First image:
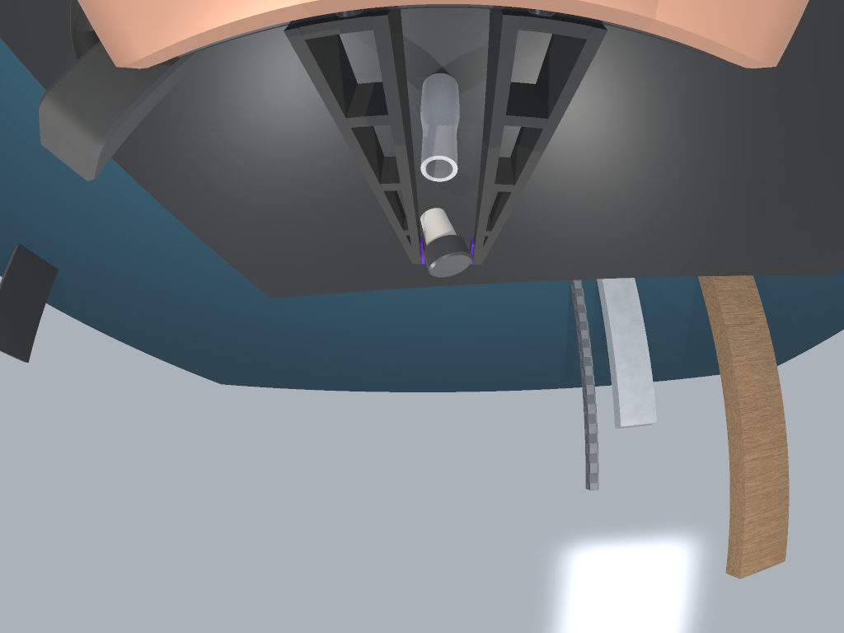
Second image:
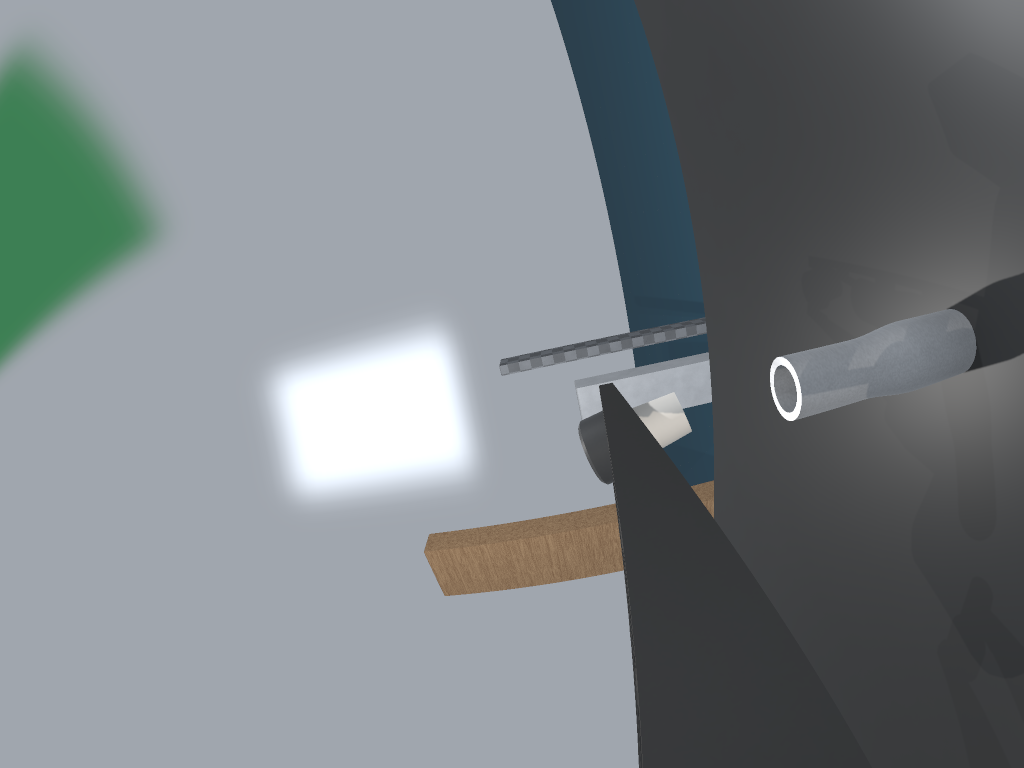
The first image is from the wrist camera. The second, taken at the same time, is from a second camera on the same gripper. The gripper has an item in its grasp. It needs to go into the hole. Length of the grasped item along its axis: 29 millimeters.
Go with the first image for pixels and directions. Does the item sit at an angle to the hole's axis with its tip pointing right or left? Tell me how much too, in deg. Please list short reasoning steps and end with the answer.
Tip at (432, 216)
20 mm back along its center line: (445, 250)
If it were straight, that would be at (431, 250)
The difference has a component of 13.7 px right
At about 2.22 px/mm, that's 13.7 / 2.22 = 6.2 mm
Its tail end leans asin(6.2 / 20) = 18° that way, so its tip points left
Answer: left, 18°

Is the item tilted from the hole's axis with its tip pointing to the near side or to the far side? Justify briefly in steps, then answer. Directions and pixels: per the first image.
Tip at (432, 216)
20 mm back along its center line: (445, 250)
If it were straight, that would be at (431, 250)
The difference has a component of 0.8 px to the far side
At about 1.21 px/mm, that's 0.8 / 1.21 = 0.7 mm
Its tail end leans asin(0.7 / 20) = 2° that way, so its tip points to the near side
Answer: near side

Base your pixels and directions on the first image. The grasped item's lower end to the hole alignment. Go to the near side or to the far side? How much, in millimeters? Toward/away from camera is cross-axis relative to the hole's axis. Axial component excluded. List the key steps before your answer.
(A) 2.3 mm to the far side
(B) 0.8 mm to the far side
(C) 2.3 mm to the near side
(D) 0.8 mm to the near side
The first image: tip at (432, 216), hole at (439, 169)
The second image: tip at (683, 411), hole at (784, 389)
Let g be the gap along the axis, d the offset away from the first image's camera, and s the offset to the right in the first image
s ≈ -2.6 mm
In the first image it looks 22.8 mm out along the axis: 0.69 g + 0.72 d + 0.01 s = 22.8
In the second image it looks -0.6 mm across the axis (down is positive): -0.63 d + 0.78 s = -0.6
Solving: g = 35.4 mm, d = -2.3 mm
Answer: A
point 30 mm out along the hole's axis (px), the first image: (438, 210)
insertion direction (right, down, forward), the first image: [0.04, -0.92, 0.39]
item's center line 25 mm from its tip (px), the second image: (604, 448)
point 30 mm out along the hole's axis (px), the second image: (697, 410)
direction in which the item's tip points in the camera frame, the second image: [0.85, -0.43, -0.29]
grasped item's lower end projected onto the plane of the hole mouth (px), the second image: (789, 385)
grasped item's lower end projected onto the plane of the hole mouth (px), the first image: (434, 165)

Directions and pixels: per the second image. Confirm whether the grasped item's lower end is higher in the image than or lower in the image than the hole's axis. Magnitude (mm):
higher, 0.6 mm

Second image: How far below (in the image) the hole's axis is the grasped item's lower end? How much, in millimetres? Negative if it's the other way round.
-0.6

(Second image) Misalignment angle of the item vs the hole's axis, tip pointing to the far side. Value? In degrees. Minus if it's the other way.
-13

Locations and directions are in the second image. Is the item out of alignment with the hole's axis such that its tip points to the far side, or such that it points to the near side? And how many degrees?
near side, 13°
